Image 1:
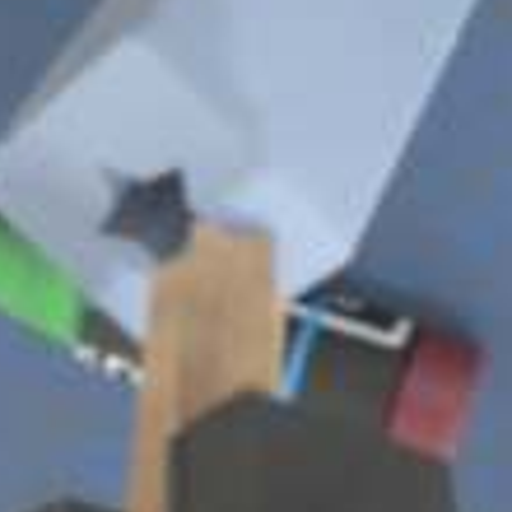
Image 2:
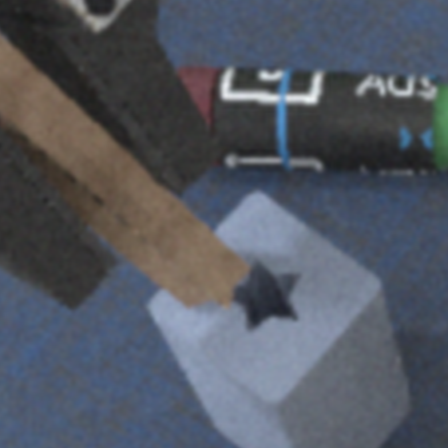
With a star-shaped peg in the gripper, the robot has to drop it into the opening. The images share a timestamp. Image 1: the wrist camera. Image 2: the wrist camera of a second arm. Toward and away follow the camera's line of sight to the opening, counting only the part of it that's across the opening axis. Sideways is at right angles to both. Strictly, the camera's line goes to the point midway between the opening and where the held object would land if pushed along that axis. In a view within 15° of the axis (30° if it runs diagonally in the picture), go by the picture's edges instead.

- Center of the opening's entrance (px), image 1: [154, 216]
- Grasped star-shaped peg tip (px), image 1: [223, 265]
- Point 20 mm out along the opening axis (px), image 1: [61, 366]
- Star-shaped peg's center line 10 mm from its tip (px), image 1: [217, 349]
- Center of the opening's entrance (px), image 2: [265, 295]
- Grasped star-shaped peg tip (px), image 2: [216, 280]
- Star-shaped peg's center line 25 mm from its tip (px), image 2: [129, 203]
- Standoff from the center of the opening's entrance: 1.7 mm
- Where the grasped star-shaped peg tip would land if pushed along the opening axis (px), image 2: [219, 285]
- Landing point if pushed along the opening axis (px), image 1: [230, 253]

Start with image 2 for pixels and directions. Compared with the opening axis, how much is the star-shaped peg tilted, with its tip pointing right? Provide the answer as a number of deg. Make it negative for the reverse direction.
15

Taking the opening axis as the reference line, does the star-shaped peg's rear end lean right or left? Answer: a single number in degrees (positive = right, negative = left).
-15

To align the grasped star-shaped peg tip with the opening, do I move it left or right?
Right

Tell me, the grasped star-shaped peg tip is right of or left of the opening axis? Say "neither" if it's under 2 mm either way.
Left

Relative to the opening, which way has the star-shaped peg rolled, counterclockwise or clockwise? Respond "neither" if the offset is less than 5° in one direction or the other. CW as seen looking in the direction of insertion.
Clockwise

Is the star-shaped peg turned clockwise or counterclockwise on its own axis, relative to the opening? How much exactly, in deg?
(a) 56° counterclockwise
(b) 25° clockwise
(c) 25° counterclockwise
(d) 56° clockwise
b

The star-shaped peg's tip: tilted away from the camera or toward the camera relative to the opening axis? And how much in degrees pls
Toward, 9°

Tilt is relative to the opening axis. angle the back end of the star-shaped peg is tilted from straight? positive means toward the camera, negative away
-9°

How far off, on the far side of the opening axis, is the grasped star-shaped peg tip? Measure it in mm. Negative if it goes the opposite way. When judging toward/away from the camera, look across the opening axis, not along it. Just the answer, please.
4.6

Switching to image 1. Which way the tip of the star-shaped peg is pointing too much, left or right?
It points too much to the left.

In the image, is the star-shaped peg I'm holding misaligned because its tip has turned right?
No
